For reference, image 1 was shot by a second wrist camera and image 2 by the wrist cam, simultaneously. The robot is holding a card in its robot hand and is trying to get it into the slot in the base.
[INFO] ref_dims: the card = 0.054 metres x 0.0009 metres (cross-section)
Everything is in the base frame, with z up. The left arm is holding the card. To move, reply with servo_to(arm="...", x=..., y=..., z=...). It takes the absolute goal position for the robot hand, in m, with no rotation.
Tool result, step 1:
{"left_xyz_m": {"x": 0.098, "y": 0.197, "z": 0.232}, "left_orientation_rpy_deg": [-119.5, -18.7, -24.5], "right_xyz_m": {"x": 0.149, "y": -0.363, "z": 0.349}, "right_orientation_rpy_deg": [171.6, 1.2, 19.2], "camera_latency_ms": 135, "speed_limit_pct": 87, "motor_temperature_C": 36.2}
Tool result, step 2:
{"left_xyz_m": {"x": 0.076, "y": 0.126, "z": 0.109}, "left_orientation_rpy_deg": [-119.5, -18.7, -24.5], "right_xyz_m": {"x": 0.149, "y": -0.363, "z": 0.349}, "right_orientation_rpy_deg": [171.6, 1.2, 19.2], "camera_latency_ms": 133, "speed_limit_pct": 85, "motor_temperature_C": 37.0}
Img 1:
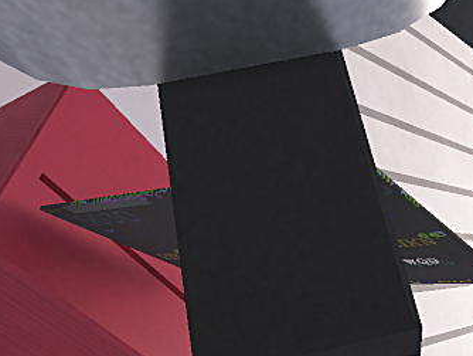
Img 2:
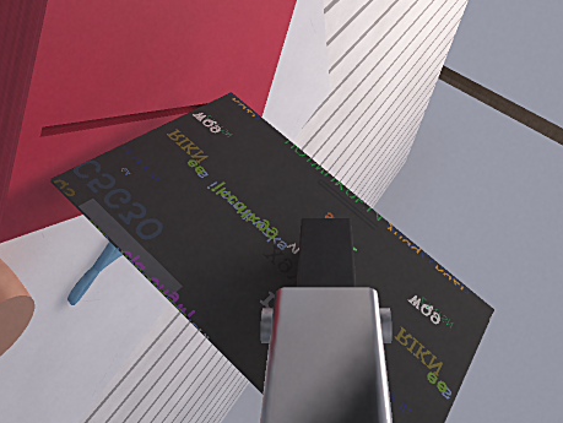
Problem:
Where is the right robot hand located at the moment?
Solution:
{"x": 0.149, "y": -0.363, "z": 0.349}

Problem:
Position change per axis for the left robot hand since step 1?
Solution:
{"x": -0.022, "y": -0.071, "z": -0.123}

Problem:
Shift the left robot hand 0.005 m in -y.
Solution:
servo_to(arm="left", x=0.076, y=0.121, z=0.109)
